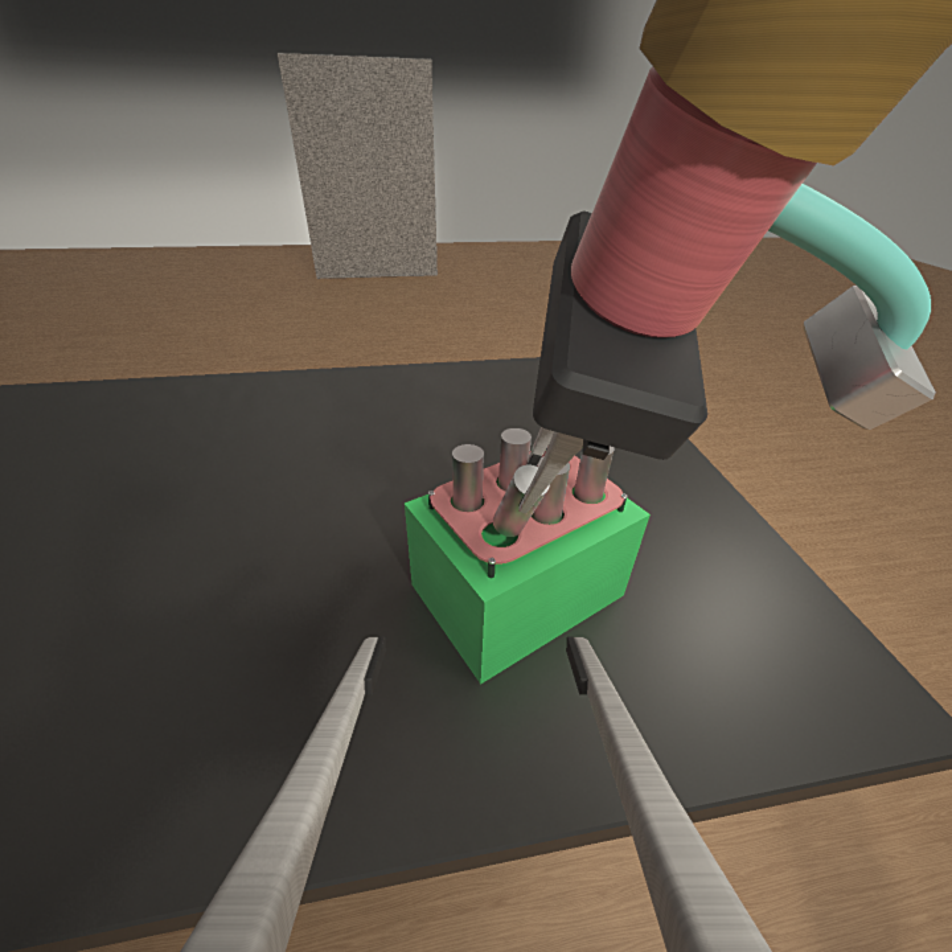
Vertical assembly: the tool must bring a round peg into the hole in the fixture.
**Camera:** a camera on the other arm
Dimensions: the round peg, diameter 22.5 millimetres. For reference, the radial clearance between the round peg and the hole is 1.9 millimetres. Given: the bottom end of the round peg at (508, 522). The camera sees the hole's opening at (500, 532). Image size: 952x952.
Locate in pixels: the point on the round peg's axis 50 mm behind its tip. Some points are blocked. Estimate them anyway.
(528, 486)

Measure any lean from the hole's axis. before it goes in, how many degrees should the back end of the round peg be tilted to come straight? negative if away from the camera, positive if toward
-19°

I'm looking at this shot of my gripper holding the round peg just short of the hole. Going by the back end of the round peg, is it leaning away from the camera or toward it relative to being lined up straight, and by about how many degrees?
Toward the camera, 19°

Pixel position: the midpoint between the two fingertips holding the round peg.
(525, 489)

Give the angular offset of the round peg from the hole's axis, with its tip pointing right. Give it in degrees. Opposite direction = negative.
-12

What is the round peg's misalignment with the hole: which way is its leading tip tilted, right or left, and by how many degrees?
Left, 12 degrees

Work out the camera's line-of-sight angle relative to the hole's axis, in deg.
46 degrees

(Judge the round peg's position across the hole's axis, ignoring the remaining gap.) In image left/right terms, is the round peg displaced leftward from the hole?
No

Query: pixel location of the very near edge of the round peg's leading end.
(506, 536)

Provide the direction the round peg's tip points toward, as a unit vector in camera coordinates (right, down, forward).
[-0.19, 0.53, 0.83]

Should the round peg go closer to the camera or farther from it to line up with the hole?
Closer

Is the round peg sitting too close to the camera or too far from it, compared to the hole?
Too far

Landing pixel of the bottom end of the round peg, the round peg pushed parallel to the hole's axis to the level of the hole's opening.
(507, 528)

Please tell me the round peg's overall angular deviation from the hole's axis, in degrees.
22 degrees
